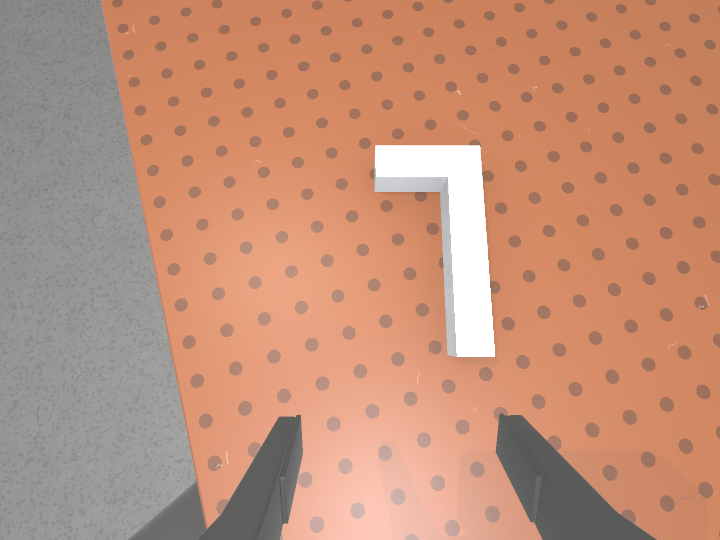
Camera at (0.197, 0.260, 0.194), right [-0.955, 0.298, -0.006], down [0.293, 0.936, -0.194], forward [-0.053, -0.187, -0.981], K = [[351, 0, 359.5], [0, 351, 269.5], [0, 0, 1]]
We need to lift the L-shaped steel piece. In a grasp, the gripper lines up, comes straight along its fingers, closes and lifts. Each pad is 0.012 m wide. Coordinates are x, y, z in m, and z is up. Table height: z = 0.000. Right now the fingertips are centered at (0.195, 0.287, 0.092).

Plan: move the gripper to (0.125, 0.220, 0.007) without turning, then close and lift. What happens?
It's held firmly, and lifts cleanly.
